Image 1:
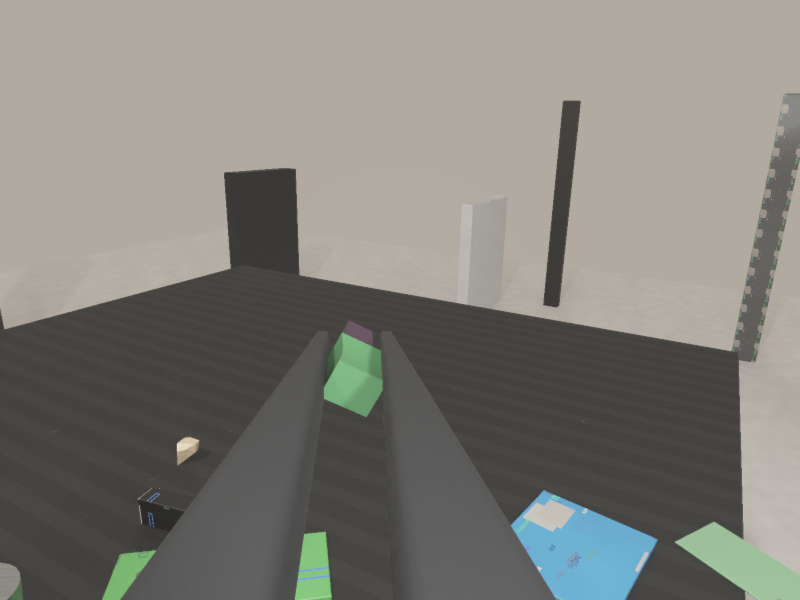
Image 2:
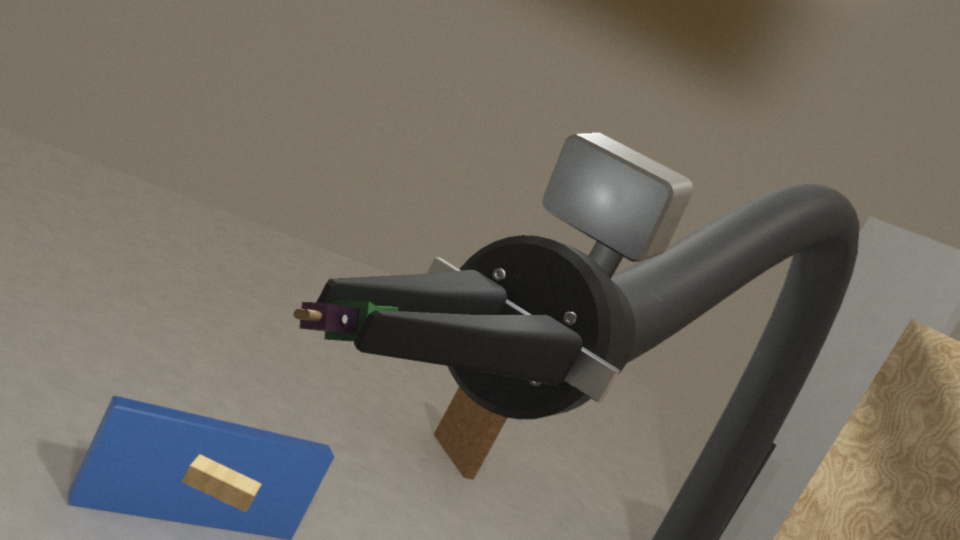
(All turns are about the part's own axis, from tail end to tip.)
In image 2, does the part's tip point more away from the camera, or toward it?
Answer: toward

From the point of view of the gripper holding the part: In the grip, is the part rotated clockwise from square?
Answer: yes
